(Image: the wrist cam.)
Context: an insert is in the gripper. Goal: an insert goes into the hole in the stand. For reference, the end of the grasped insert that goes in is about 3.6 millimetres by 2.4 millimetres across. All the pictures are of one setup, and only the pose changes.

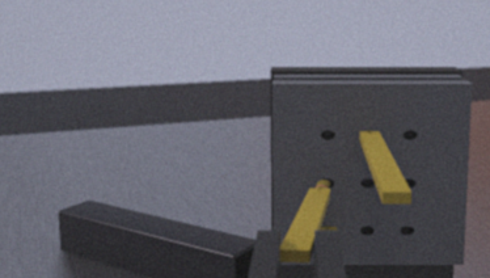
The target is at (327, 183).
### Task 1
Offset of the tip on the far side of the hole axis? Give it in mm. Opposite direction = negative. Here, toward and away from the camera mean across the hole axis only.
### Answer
-0.2
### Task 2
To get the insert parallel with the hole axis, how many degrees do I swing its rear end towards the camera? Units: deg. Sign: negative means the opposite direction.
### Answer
-6.3
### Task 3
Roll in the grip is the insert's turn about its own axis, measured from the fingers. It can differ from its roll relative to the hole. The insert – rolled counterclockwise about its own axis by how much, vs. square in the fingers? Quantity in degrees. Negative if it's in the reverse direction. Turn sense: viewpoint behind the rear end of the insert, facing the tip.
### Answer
-0.3

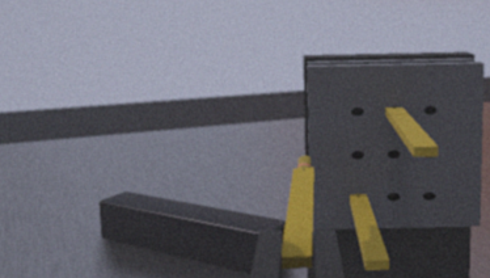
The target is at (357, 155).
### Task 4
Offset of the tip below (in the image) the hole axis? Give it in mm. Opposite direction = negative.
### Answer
-5.0
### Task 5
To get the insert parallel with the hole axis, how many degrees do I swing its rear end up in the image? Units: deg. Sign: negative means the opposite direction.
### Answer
2.7

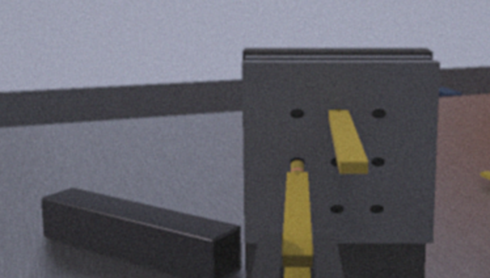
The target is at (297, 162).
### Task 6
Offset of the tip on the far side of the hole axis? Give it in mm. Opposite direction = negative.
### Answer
0.0
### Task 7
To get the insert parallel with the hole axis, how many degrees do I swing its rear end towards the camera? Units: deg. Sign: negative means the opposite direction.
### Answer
0.0
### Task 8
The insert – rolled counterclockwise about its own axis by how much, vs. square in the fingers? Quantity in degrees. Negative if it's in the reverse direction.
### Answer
0.0
